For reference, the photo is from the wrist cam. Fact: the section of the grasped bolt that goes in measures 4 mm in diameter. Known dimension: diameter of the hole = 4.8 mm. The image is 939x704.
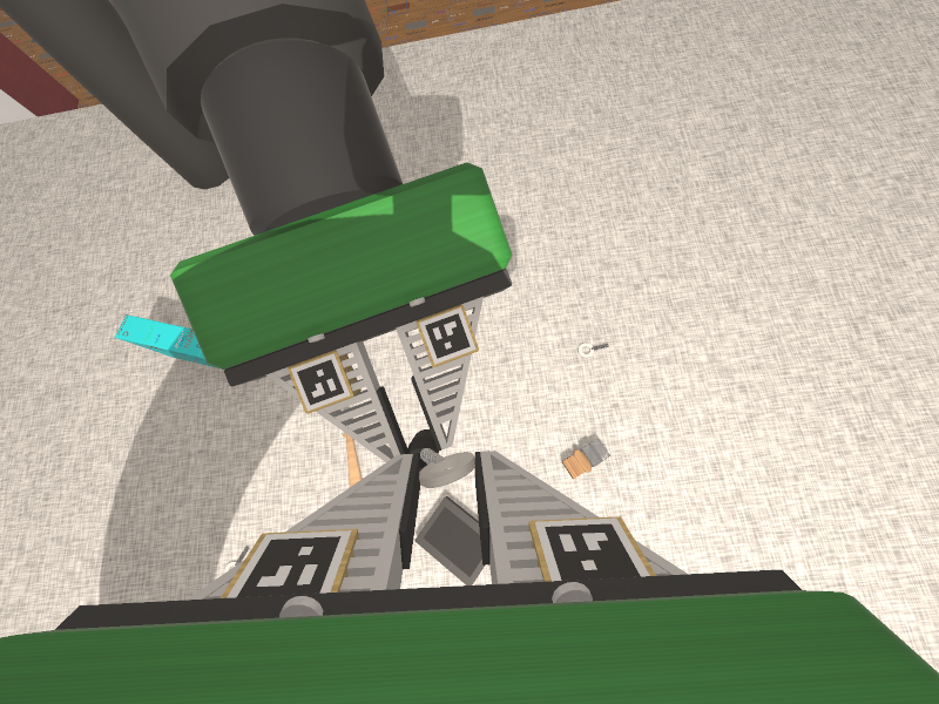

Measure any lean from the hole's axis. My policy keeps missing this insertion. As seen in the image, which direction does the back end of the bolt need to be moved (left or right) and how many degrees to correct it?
Left, 18 degrees
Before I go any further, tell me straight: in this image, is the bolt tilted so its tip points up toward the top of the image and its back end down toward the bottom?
No
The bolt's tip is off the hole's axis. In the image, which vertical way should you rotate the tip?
Up
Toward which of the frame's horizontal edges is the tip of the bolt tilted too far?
Toward the bottom edge
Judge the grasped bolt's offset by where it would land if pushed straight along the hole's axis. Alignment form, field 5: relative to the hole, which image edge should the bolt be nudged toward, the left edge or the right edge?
Left edge
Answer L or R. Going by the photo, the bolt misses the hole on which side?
R
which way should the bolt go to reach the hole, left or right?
left
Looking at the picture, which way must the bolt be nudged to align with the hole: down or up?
Down
